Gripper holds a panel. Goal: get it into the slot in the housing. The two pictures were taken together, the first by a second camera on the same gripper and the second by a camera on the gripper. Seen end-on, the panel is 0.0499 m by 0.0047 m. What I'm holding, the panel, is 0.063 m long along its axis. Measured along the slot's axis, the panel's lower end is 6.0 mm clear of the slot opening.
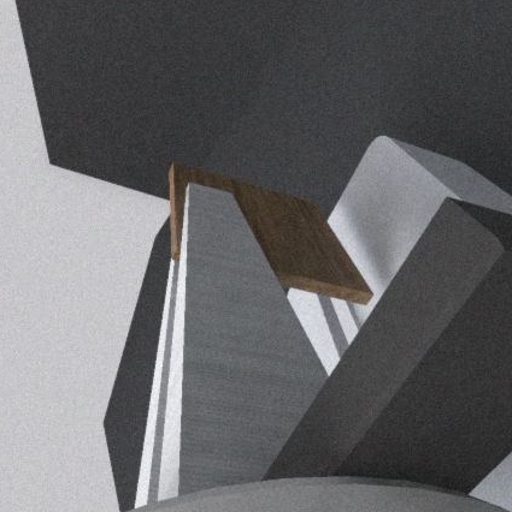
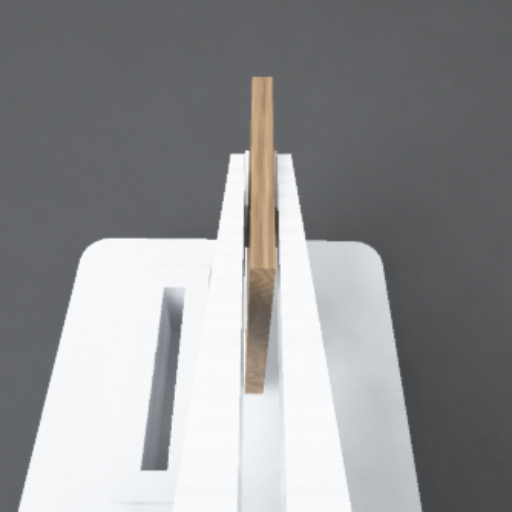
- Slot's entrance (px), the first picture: (337, 333)
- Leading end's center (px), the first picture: (337, 246)
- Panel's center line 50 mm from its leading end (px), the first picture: (208, 212)
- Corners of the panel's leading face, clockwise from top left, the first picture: (315, 203), (374, 294), (367, 305), (310, 212)
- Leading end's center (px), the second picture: (254, 304)
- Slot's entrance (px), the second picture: (165, 368)
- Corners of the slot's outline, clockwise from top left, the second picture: (164, 285), (185, 286), (167, 470), (140, 470)
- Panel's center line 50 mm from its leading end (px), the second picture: (260, 197)
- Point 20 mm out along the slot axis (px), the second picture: (158, 328)
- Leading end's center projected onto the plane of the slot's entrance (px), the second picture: (254, 315)
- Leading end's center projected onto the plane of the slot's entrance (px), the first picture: (352, 250)
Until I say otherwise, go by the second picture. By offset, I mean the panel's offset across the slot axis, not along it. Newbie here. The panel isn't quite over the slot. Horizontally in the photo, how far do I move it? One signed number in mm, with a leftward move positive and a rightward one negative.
+25.1 mm
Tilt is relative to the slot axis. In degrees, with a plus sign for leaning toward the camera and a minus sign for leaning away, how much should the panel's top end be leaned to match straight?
-6°
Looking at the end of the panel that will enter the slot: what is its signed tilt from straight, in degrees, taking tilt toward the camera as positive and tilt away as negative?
-6°
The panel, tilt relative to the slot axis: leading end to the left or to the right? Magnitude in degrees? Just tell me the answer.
0 degrees
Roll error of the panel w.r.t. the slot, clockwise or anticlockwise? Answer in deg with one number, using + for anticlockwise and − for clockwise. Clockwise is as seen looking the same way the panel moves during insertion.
0
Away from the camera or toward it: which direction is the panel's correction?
Toward the camera.
